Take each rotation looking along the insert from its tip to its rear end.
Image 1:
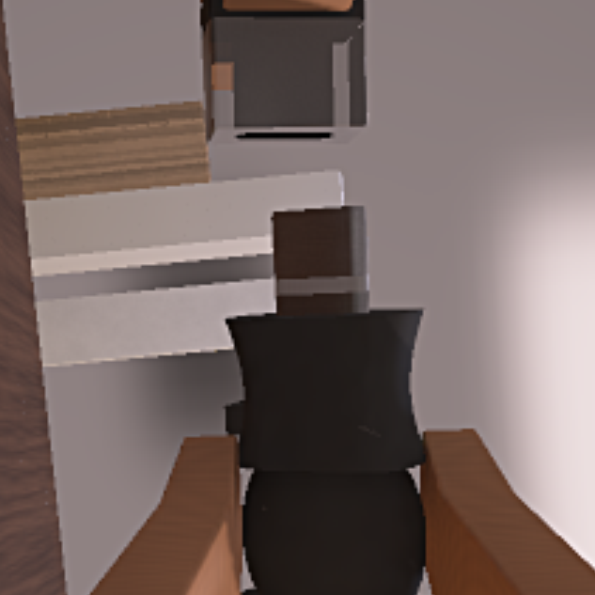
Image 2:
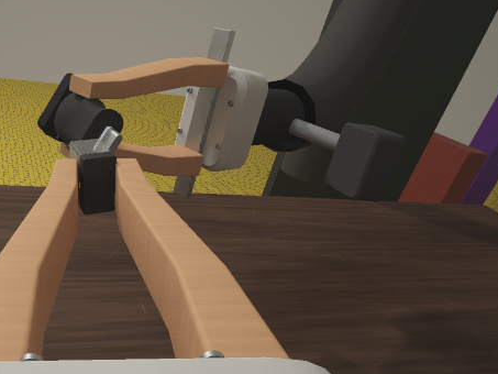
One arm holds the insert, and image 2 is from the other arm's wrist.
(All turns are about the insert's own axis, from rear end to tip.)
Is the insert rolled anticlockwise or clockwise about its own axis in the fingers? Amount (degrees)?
clockwise, 24.3°

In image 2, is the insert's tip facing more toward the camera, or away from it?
toward
